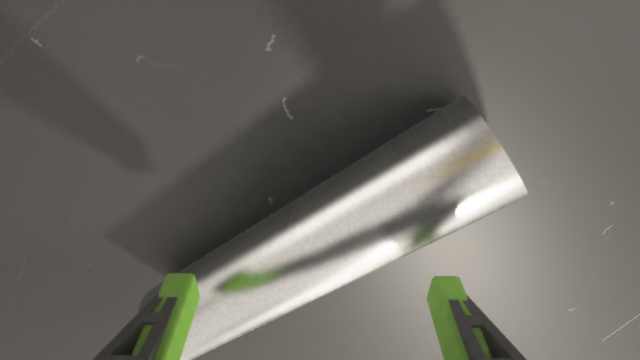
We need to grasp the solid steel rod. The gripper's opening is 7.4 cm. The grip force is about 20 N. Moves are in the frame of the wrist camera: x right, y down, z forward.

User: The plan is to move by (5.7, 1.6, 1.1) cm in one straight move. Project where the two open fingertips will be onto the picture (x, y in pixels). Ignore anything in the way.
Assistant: (371, 321) and (580, 323)

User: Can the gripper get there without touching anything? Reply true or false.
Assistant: false
